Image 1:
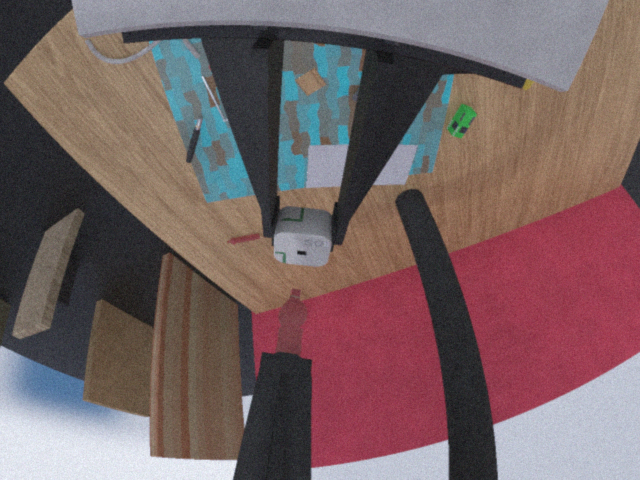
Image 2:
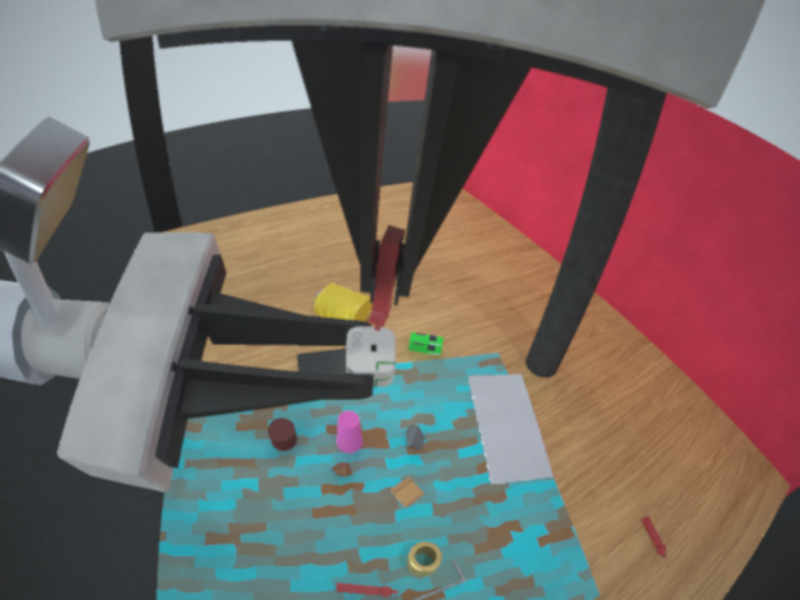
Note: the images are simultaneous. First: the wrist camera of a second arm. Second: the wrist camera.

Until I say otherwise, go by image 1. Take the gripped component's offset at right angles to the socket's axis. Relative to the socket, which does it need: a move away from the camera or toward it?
toward
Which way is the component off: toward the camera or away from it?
Away from the camera, 1.2 mm.
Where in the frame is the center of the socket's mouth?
(301, 252)
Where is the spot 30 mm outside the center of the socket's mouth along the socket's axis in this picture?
(295, 312)
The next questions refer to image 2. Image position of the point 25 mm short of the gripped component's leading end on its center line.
(383, 292)
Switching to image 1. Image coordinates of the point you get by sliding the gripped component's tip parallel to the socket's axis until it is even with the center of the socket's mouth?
(299, 254)
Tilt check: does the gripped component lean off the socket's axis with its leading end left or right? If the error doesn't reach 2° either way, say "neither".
neither
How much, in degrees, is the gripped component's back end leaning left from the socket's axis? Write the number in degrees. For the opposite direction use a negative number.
1
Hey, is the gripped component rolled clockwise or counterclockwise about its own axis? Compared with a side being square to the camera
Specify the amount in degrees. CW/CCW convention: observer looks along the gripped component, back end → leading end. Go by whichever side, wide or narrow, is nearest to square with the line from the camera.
Hard to tell from this view: somewhere between 40° clockwise and 9° counterclockwise. I'd look again from closer, or from another side.
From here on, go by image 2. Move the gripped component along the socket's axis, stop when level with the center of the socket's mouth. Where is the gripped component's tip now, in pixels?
(376, 349)
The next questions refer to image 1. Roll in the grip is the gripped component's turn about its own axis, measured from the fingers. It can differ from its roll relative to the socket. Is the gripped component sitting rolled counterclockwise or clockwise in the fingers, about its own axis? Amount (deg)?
Unclear from this view: somewhere between 37° clockwise and 1° counterclockwise. A closer look or another angle would help.
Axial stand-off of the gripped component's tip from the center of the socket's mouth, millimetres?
18.9 mm
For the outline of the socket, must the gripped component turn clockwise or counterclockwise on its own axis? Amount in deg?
Hard to tell from this view: somewhere between 14° clockwise and 25° counterclockwise. I'd look again from closer, or from another side.
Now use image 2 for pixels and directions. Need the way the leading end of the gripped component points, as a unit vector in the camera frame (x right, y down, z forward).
[-0.13, 0.60, 0.79]
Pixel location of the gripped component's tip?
(378, 327)
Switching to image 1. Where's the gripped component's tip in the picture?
(295, 290)
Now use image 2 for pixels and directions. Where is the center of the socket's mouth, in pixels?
(373, 348)
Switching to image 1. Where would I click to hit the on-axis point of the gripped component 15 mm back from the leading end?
(291, 322)
